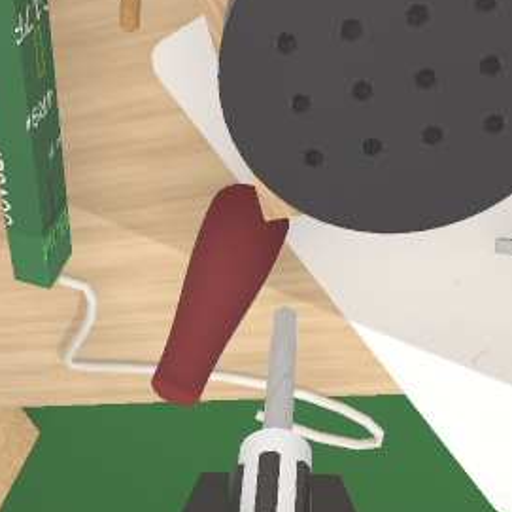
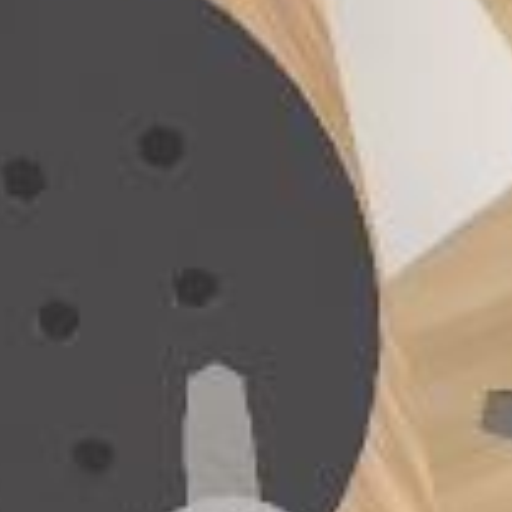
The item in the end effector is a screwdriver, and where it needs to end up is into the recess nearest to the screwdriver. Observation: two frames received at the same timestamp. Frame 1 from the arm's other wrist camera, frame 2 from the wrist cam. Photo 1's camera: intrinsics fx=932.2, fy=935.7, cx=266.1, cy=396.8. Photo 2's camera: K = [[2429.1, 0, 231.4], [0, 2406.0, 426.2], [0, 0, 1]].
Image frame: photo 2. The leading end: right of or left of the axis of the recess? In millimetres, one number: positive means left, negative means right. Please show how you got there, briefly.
Leading end at (215, 391), recess at (195, 291)
Gap along the axis ≈ 86.9 mm
Pushed straight in, it lands at (210, 266)
Its miss has a component of 15.4 px right
Scale that way ≈ 7.88 px/mm
Offset = 15.4 / 7.88 = 2.0 mm
So: -2.0
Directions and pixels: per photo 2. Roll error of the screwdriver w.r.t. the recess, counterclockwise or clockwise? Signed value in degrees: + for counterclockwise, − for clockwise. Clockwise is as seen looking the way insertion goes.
-14
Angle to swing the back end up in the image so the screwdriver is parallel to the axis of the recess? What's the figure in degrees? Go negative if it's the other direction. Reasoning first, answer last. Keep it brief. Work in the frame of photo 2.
Leading end at (215, 391)
30 mm back along its center line: (223, 506)
If it were straight, that would be at (217, 460)
The difference has a component of 46.6 px down in the image
At about 12.09 px/mm, that's 46.6 / 12.09 = 3.9 mm
Its back end leans asin(3.9 / 30) = 7° that way, so its leading end points up in the image
So: 7
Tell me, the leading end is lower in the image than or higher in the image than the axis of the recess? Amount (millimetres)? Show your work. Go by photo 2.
Leading end at (215, 391), recess at (195, 291)
Gap along the axis ≈ 86.9 mm
Pushed straight in, it lands at (210, 266)
Its miss has a component of 25.3 px up in the image
Scale that way ≈ 7.74 px/mm
Offset = 25.3 / 7.74 = 3.3 mm
So: 3.3 mm higher
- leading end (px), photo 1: (285, 315)
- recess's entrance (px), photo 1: (300, 103)
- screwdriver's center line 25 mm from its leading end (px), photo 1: (280, 384)
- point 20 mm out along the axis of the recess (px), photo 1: (299, 141)
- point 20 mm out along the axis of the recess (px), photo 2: (195, 315)
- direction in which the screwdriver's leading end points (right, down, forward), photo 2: [-0.03, -0.32, 0.95]
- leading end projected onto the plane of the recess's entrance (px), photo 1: (293, 113)
